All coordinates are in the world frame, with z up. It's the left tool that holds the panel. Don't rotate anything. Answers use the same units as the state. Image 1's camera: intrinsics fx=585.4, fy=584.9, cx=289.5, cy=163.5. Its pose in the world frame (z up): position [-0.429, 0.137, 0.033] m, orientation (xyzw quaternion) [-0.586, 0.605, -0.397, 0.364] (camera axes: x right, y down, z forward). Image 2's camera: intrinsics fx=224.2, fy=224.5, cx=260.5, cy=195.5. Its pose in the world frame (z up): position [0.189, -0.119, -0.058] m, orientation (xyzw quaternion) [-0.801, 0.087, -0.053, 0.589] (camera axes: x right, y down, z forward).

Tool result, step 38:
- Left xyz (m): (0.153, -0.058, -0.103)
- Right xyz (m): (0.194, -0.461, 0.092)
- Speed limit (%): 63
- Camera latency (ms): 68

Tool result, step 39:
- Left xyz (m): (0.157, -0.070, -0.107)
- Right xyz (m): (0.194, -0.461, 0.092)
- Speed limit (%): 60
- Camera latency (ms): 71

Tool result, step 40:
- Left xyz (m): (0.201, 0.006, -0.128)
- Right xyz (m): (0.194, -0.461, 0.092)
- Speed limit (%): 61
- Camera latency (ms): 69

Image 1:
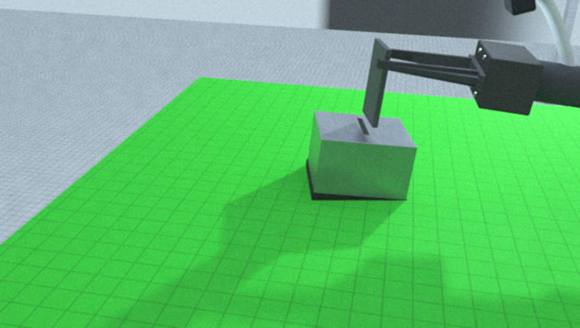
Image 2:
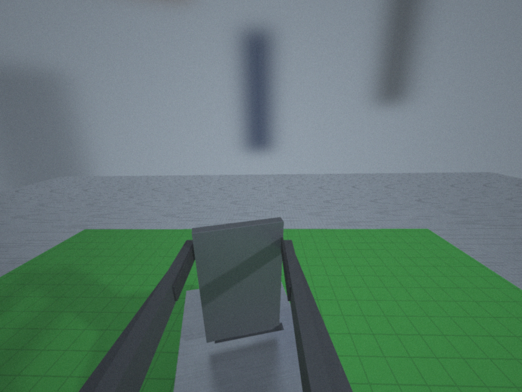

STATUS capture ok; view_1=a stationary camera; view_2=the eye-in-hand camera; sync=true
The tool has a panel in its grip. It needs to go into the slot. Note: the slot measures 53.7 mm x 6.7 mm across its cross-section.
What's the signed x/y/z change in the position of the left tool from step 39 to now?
(0.044, 0.076, -0.021)
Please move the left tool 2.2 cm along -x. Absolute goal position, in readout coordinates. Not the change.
(0.179, 0.006, -0.128)
